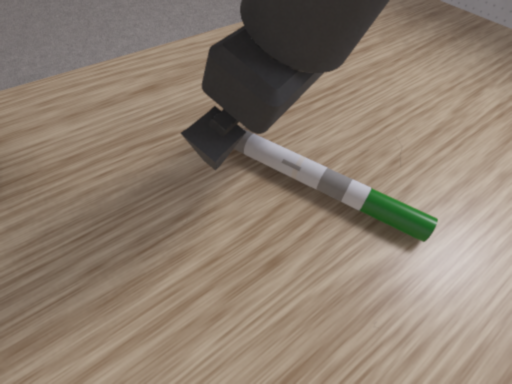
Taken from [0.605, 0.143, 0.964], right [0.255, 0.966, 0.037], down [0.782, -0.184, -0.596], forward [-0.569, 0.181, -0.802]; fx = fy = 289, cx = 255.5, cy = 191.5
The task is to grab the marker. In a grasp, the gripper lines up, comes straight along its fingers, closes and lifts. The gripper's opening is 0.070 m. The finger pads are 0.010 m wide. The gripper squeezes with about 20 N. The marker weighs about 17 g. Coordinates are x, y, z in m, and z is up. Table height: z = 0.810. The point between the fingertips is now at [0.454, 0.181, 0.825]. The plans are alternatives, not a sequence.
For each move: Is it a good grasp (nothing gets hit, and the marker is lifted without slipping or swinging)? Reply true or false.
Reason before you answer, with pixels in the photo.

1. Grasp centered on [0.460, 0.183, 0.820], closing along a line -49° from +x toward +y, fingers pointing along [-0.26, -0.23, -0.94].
Open fingertips: [219, 172] and [275, 116]
Their height above the table: 0.010 m
Way in: clear.
The fingers overlap it by 0.008 m from their tips.
Width at the pads: 0.015 m
Once gripped, the pads press on it about 5° from head-on.
Weight: about 17 g
Center of mass: [322, 178]
The pads can hold that.
Answer: true

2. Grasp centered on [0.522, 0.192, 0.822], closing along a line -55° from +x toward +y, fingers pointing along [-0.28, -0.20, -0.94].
Open fingertips: [252, 250] and [322, 175]
Their height above the table: 0.012 m
Way in: a finger hits the marker at [334, 175].
Answer: false

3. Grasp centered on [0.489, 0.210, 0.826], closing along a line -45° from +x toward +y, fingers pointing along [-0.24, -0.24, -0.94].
Open fingertips: [277, 197] and [322, 129]
Their height above the table: 0.016 m
Way in: clear.
The fingers overlap it by 0.001 m from their tips.
They meet a corner or a slope.
That's too steep for friction to hold.
Answer: false

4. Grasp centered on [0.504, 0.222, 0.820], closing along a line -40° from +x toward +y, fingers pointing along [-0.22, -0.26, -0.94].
Open fingertips: [307, 220] and [340, 145]
Their height above the table: 0.010 m
Way in: clear.
The fingers overlap it by 0.008 m from their tips.
Width at the pads: 0.015 m
Once gripped, the pads press on it about 15° from head-on.
Weight: about 17 g
Center of mass: [322, 178]
The pads can hold that.
Answer: true

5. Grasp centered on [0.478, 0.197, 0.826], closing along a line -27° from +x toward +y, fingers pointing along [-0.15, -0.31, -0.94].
Open fingertips: [267, 192] and [284, 118]
Their height above the table: 0.016 m
Way in: clear.
The fingers overlap it by 0.002 m from their tips.
They meet a corner or a slope.
That's too steep for friction to hold.
Answer: false

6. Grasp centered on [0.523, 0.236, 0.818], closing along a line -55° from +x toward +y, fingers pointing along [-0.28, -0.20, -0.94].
Open fingertips: [327, 238] and [381, 169]
Their height above the table: 0.008 m
Way in: clear.
The fingers overlap it by 0.010 m from their tips.
Width at the pads: 0.016 m
Once gripped, the pads press on it about 5° from head-on.
Weight: about 17 g
Center of mass: [322, 178]
The pads can hold that.
Answer: true
